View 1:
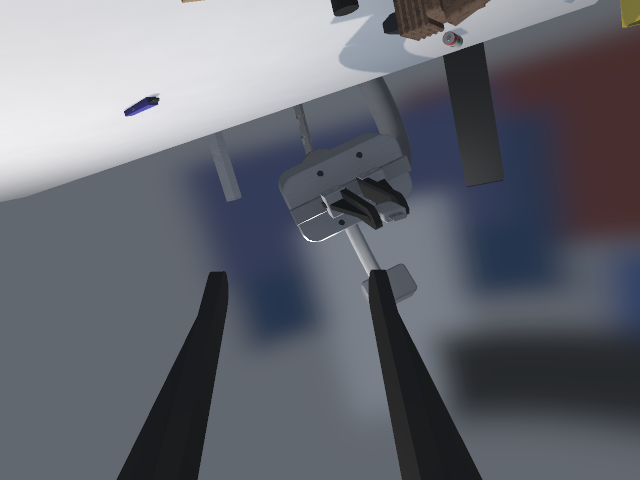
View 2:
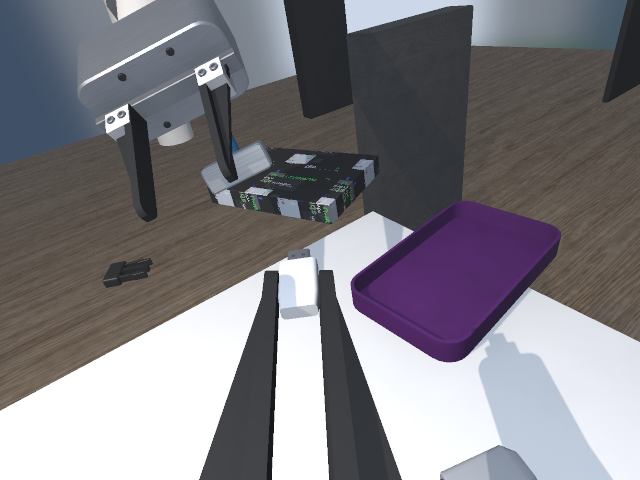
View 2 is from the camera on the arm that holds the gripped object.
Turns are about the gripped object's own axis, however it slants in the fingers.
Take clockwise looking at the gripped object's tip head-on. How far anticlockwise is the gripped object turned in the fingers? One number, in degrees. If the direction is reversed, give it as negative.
-10
